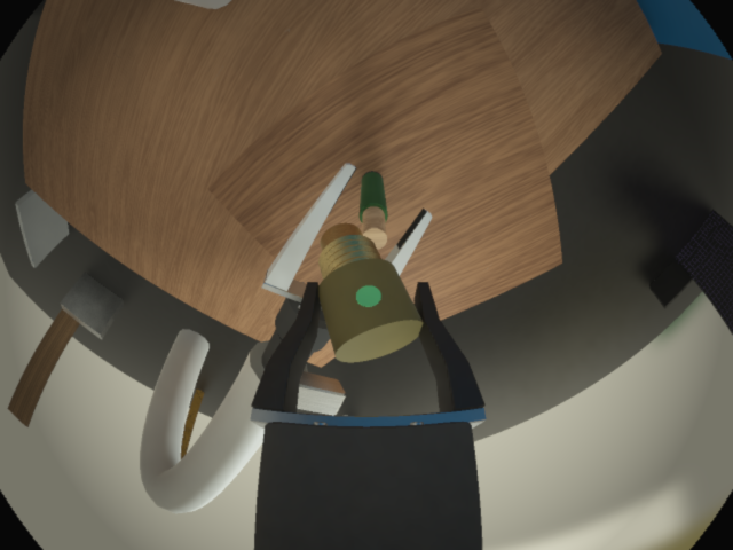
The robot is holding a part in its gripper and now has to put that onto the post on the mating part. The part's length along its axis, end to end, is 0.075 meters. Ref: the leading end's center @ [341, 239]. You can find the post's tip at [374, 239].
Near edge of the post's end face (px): [375, 228]
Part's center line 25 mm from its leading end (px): [351, 267]
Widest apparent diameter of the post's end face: 26 px
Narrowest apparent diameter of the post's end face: 21 px
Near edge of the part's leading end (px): [342, 222]
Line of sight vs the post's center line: 33°
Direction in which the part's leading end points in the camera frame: [-0.31, -0.74, 0.60]
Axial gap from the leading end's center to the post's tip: 5.1 mm
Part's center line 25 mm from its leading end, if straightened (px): [337, 263]
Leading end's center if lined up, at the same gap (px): [374, 243]
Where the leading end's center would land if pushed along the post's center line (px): [341, 235]
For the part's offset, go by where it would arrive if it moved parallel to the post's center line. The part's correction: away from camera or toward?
Away from the camera.
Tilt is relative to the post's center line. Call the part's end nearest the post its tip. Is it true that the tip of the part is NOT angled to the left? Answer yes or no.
no
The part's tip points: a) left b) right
a
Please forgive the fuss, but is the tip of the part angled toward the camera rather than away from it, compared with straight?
Yes
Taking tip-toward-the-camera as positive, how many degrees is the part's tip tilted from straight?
9 degrees
